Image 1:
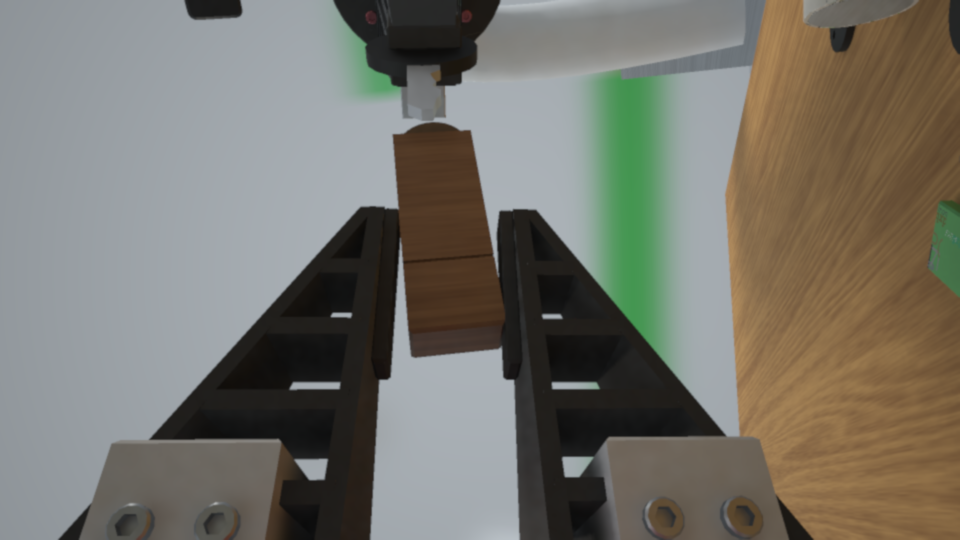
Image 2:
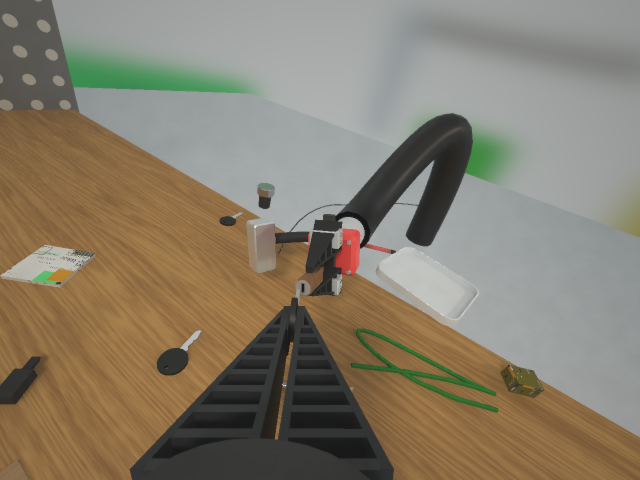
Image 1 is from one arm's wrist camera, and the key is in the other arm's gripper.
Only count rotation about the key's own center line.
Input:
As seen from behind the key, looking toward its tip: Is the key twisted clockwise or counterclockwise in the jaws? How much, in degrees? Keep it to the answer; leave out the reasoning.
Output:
0.0°
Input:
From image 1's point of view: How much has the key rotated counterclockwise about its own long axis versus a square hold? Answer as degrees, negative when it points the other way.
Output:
0.0
